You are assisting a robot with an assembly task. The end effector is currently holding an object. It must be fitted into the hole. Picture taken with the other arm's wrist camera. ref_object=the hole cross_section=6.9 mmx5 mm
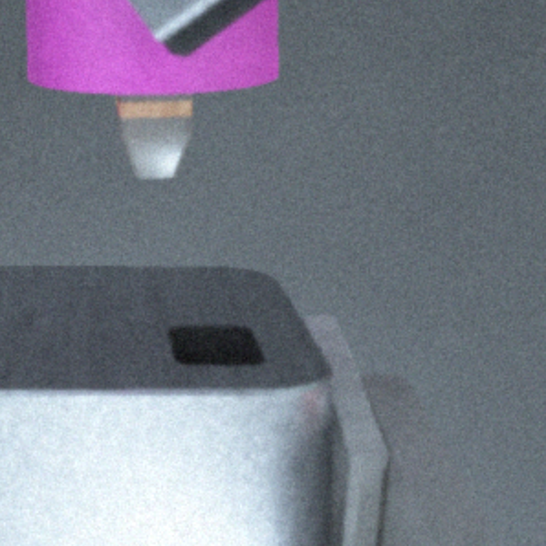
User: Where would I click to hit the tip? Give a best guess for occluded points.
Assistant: (154, 172)

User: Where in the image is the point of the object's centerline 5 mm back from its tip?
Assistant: (152, 88)

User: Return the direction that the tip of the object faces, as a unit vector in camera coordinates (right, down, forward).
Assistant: [0.02, 1.00, 0.06]

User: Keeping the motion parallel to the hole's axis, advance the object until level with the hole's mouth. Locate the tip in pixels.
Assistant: (151, 345)

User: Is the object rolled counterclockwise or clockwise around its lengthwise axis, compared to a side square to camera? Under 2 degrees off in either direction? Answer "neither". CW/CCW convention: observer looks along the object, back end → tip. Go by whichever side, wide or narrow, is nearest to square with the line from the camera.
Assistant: counterclockwise

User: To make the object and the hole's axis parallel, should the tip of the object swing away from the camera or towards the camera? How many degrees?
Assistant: 1 degree towards

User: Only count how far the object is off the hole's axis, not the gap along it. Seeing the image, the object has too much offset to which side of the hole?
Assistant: The left

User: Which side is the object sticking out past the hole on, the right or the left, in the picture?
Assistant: left
